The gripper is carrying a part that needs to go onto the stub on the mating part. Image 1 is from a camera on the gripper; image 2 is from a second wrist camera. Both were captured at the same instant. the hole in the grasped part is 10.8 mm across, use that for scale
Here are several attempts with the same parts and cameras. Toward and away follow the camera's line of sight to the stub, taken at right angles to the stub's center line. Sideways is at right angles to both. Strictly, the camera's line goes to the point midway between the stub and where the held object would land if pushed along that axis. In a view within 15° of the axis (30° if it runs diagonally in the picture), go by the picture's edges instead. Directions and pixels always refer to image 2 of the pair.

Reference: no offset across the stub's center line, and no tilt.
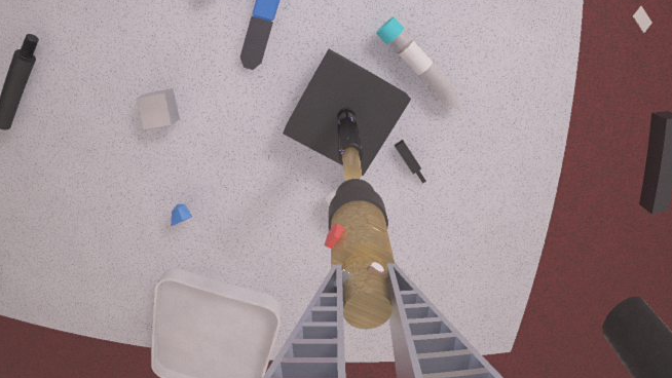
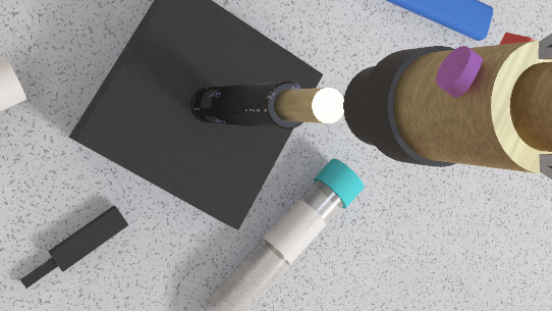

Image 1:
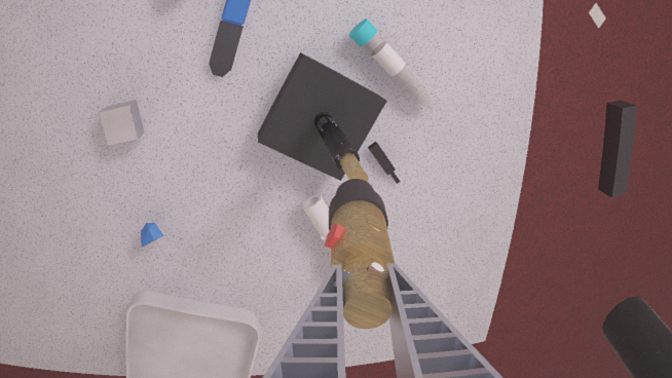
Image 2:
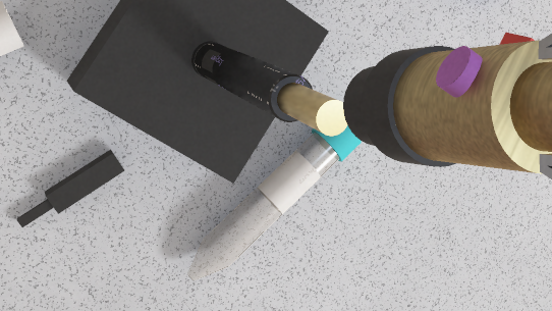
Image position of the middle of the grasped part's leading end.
(378, 105)
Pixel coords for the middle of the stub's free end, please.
(333, 117)
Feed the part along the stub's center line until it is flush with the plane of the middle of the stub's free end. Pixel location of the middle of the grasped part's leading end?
(338, 90)
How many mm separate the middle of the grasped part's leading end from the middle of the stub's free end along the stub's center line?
23 mm
